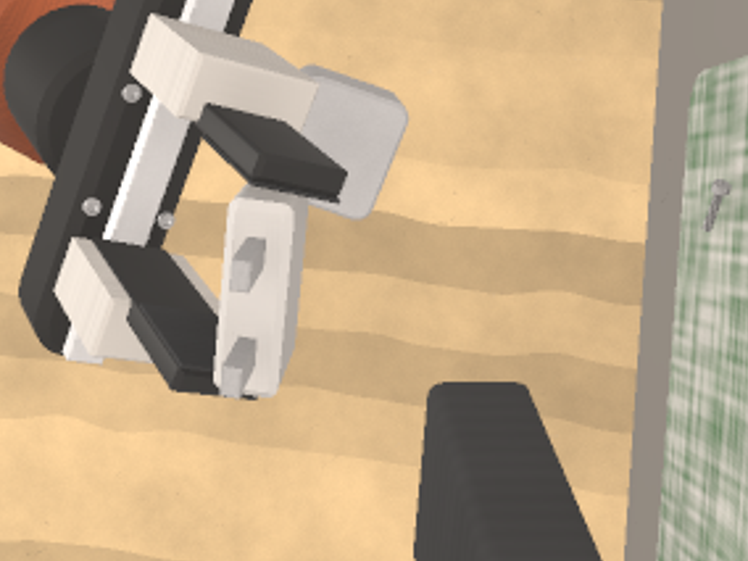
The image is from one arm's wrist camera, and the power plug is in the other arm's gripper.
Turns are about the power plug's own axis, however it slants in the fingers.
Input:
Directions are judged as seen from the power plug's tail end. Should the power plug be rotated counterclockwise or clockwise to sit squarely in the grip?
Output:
counterclockwise
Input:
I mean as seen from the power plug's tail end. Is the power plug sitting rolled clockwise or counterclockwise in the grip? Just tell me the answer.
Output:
clockwise
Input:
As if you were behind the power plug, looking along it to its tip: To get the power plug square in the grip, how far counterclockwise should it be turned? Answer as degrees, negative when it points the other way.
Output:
15
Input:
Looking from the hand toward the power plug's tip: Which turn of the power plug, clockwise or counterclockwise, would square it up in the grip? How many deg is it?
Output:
counterclockwise, 15°
